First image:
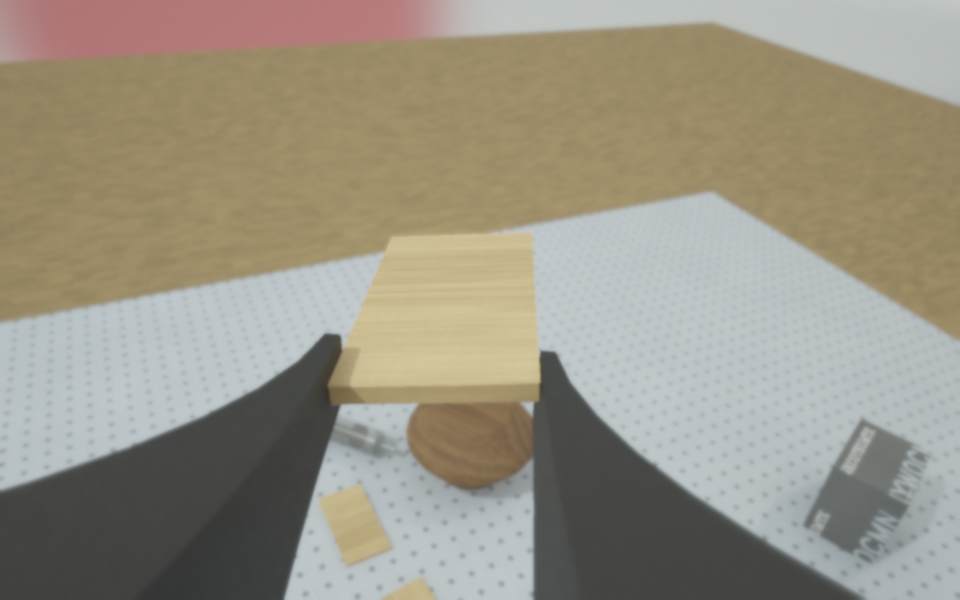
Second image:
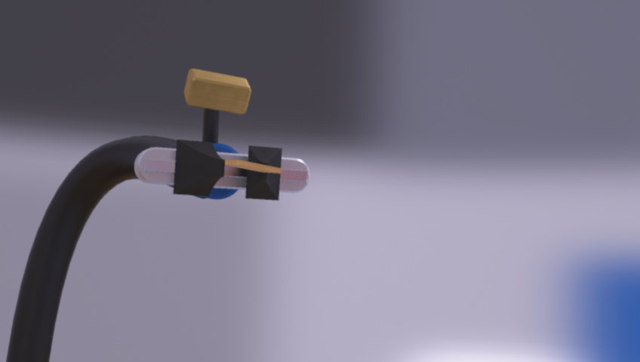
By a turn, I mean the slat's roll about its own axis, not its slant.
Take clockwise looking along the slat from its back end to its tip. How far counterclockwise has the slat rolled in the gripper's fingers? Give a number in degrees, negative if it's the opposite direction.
7
